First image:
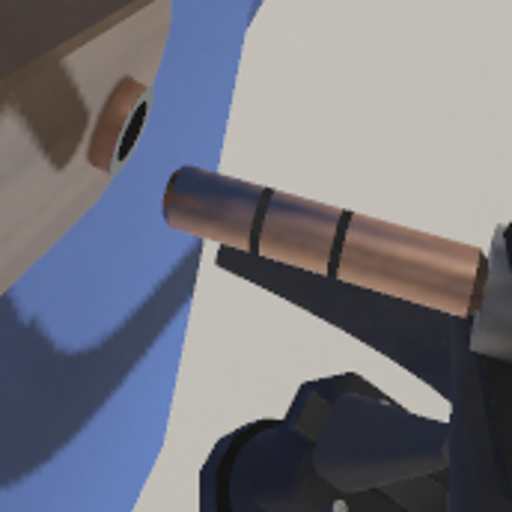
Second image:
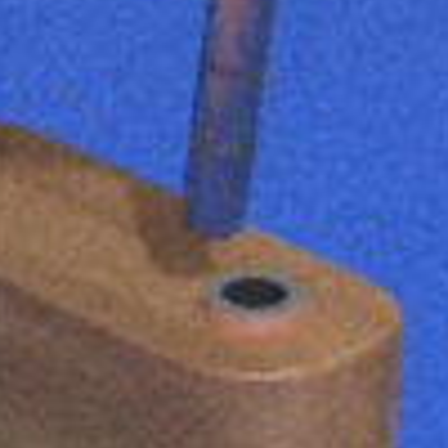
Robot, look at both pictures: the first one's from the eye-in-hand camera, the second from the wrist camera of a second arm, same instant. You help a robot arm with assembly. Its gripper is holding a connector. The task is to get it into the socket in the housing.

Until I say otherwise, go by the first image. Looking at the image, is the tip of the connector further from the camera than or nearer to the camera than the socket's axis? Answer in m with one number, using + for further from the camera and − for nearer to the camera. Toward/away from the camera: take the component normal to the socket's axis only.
-0.002
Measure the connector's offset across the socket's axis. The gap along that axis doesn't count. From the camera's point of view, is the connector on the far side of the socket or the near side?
The near side
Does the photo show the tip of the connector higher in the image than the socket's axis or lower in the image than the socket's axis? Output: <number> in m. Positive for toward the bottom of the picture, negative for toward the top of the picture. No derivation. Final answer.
0.004
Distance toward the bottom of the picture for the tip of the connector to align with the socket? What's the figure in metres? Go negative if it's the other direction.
-0.004
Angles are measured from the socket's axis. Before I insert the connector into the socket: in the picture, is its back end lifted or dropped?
Lifted
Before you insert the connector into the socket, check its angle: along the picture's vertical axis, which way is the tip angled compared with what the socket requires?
Down
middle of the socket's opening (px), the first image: [132, 131]
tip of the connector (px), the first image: [169, 193]
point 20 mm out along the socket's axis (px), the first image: [316, 214]
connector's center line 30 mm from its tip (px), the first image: [483, 285]
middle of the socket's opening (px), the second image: [254, 293]
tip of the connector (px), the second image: [209, 231]
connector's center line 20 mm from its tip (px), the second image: [237, 33]
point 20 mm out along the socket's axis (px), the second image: [258, 104]
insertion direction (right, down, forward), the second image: [-0.06, 0.85, 0.52]
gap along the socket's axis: 0.006 m
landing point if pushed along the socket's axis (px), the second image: [208, 290]
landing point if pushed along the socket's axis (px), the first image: [112, 166]
